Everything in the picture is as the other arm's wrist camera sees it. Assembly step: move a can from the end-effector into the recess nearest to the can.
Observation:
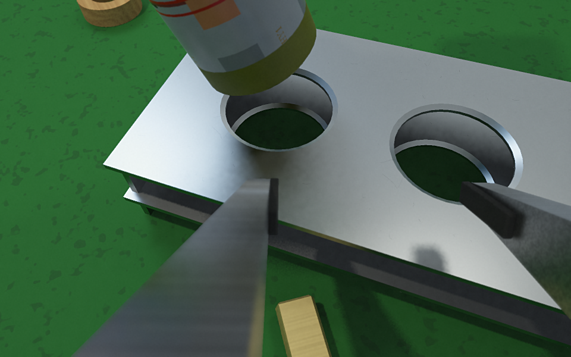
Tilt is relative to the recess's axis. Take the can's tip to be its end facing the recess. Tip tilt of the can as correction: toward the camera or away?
As correction, the tip should be tilted 2° away from the camera.
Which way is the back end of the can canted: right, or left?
It's canted left.
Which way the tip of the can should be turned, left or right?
It should be turned to the left.
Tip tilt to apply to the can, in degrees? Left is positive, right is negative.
+22°
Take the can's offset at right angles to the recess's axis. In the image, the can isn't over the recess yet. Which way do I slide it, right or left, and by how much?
Right, 5.4 mm
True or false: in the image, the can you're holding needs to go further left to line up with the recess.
False
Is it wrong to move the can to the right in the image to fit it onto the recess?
No
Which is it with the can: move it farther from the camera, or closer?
Move it closer to the camera, 1.7 mm.
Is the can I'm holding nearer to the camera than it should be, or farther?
It's farther than it should be.
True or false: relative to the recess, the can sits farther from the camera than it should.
True
